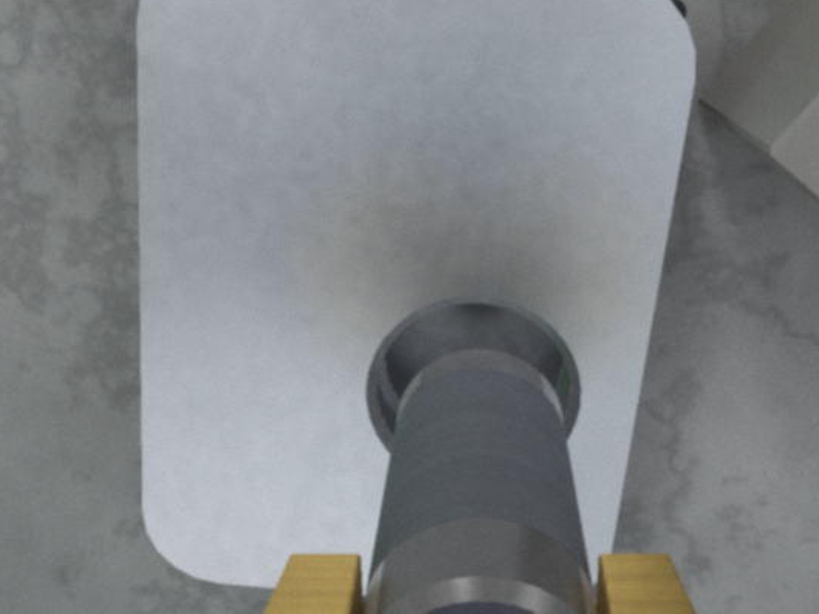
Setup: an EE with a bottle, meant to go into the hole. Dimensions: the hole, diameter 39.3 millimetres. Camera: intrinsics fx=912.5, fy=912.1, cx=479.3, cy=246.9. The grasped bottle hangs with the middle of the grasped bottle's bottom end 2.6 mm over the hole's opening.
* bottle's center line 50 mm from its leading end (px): (479, 586)
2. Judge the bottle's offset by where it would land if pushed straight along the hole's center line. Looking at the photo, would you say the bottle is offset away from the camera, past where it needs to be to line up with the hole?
Yes
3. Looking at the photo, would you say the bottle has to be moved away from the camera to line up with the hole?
No
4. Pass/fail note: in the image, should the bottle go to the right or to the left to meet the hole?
To the left
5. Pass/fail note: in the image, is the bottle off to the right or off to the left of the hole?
Off to the right
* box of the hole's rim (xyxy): [376, 305, 571, 481]
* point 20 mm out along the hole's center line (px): (472, 448)
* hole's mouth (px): (473, 396)
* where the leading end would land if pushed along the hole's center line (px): (479, 413)
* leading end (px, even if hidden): (479, 419)
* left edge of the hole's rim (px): (376, 395)
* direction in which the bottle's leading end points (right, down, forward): [0.00, -0.31, 0.95]
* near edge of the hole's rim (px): (474, 305)
